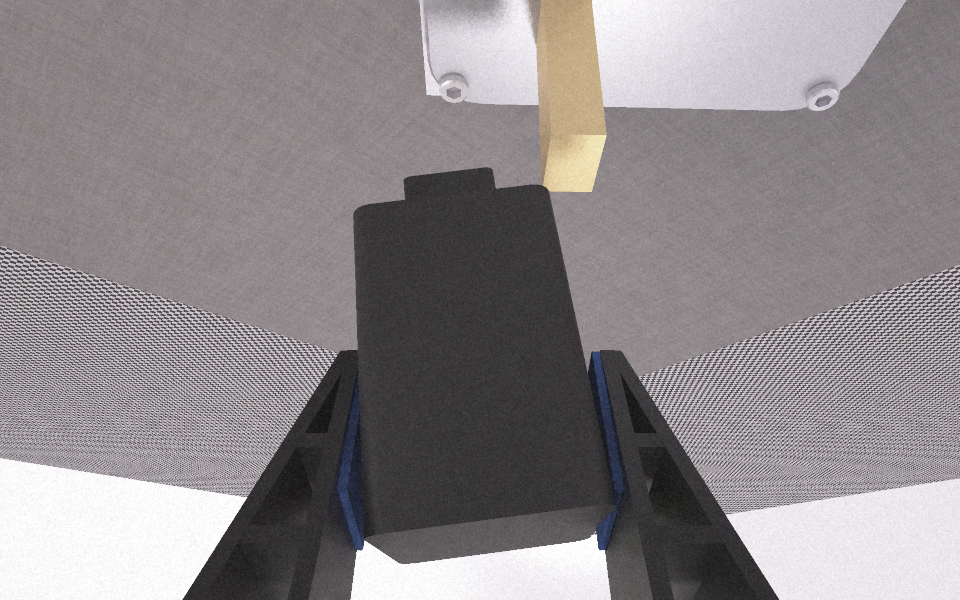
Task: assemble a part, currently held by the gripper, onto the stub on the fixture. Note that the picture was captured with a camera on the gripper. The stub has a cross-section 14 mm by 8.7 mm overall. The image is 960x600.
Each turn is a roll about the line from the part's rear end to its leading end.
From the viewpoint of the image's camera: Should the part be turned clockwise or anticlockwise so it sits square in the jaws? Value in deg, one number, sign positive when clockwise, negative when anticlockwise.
2
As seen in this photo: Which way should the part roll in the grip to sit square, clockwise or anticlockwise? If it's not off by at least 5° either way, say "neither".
neither
